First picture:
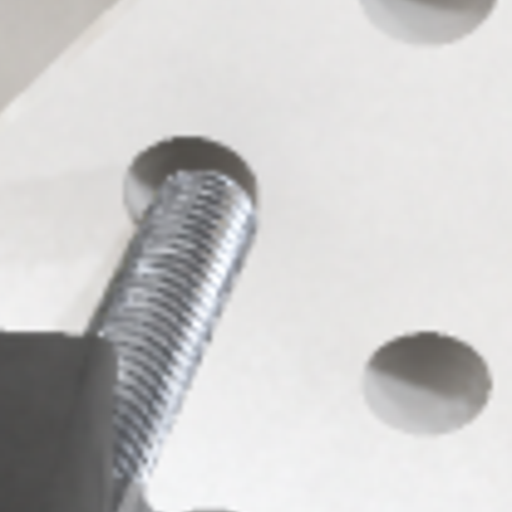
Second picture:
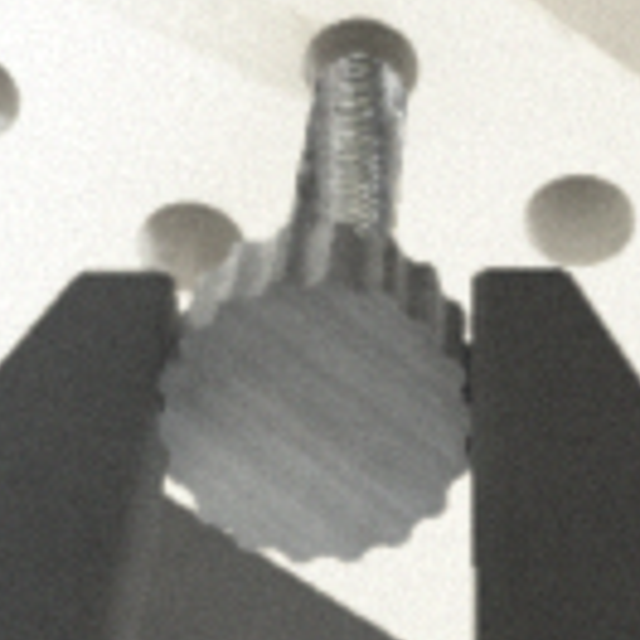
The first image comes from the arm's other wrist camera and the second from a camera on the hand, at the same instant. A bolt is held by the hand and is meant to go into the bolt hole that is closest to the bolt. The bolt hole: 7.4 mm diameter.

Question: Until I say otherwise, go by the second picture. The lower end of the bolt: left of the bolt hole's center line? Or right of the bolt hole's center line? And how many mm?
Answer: right, 0.1 mm
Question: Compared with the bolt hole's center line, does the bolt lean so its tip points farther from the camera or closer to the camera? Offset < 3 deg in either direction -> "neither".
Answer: farther
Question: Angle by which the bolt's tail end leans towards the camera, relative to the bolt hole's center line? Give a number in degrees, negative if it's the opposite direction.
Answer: +9.8
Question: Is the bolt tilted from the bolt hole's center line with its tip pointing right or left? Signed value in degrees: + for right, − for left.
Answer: +1.1
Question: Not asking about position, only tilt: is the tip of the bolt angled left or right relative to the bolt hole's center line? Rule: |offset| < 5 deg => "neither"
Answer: neither
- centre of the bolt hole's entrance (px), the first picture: [191, 195]
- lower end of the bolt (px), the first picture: [205, 214]
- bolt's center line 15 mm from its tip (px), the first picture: [132, 368]
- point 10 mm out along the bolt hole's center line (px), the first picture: [177, 296]
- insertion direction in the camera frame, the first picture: [0.00, -0.59, 0.81]
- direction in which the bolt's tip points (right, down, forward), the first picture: [0.17, -0.57, 0.80]
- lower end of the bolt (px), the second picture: [360, 97]
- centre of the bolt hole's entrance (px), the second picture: [360, 68]
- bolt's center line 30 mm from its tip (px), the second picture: [325, 351]
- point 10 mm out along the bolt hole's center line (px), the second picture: [352, 161]
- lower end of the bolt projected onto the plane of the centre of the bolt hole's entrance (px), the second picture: [361, 80]
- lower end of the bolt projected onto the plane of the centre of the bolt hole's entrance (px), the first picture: [207, 196]
